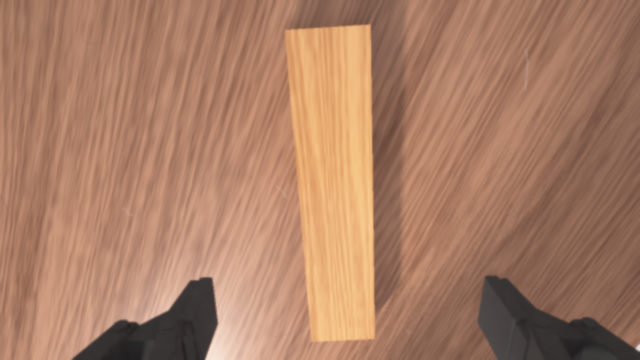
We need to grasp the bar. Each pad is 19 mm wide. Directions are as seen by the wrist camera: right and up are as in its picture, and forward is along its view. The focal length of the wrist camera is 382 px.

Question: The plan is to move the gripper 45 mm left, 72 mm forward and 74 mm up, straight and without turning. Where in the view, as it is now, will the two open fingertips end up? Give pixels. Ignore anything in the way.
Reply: (171, 132) and (348, 130)

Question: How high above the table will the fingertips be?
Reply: 9 mm

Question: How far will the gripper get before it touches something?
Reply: About 102 mm
